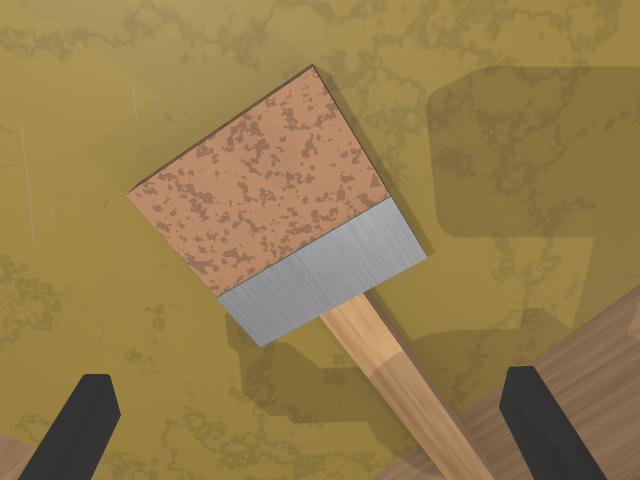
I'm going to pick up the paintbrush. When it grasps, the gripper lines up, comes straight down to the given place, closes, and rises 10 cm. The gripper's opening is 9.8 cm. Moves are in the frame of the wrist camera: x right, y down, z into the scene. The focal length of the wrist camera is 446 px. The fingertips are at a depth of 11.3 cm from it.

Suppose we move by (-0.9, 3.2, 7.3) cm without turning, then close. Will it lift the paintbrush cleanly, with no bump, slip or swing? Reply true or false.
false

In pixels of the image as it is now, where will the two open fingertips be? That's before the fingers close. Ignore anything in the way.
(175, 410) and (411, 405)

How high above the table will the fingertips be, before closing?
0.8 cm

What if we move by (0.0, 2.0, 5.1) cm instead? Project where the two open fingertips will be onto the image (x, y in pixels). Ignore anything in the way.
(180, 402) and (446, 396)

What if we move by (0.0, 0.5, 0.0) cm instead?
(116, 413) and (502, 405)

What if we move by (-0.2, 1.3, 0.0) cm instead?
(109, 446) and (495, 438)

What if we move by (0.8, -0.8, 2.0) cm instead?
(173, 345) and (501, 339)

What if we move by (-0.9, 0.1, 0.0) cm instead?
(80, 397) and (466, 390)
